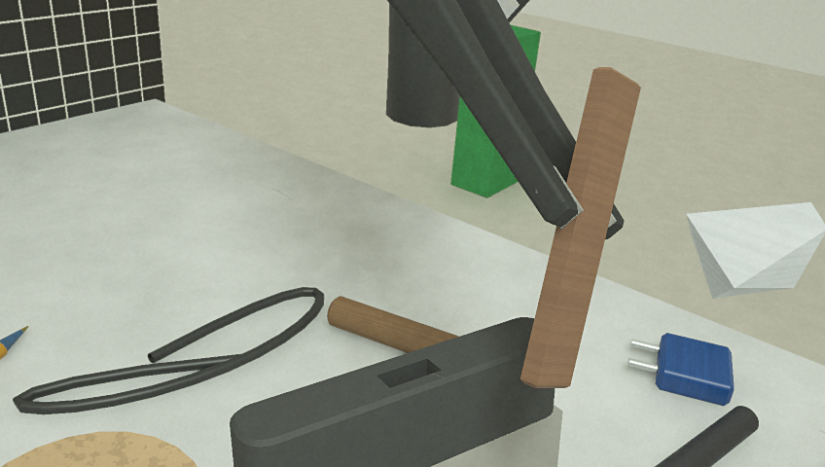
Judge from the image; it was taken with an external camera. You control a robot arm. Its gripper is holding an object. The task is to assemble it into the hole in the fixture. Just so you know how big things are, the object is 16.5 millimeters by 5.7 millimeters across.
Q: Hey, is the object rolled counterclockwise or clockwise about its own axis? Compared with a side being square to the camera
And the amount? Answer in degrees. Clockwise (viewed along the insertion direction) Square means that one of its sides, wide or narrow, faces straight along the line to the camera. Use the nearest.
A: Clockwise, 33 degrees

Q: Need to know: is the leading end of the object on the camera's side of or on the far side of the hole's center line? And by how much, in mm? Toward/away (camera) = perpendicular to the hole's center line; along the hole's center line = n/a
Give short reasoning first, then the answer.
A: Tip at (544, 385), hole at (409, 372)
Gap along the axis ≈ 9.5 mm
Pushed straight in, it lands at (542, 414)
Its miss has a component of 33.0 px towards the camera
Scale that way ≈ 1.89 px/mm
Offset = 33.0 / 1.89 = 17.5 mm
Answer: Camera's side, 17.5 mm

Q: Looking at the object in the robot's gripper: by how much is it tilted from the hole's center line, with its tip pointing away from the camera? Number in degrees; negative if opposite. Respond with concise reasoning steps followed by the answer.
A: If it were straight, the object would be seen about 58° from end-on
It's seen about 80° from end-on
Its rear end leans 80 - 58 = 22° away from the camera, so its tip points towards the camera
Answer: -22

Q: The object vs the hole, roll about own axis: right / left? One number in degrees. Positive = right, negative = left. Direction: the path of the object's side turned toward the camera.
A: 9

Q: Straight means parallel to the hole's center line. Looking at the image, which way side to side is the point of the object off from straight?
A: Left

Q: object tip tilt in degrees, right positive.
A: -11

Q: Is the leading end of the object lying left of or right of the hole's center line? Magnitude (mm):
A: Right, 40.0 mm

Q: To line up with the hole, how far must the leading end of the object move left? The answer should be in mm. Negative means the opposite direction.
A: 40.0

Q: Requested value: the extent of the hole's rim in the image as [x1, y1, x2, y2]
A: [376, 358, 441, 388]

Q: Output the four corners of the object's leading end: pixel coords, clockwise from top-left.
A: (524, 383), (553, 383), (565, 388), (535, 387)

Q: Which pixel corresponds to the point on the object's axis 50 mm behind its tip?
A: (586, 212)

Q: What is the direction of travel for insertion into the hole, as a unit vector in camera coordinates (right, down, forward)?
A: [-0.01, 0.93, 0.37]

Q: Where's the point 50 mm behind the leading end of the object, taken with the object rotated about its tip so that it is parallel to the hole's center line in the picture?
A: (559, 218)

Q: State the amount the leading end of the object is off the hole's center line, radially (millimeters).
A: 43.7 mm

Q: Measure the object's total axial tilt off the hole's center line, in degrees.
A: 24 degrees
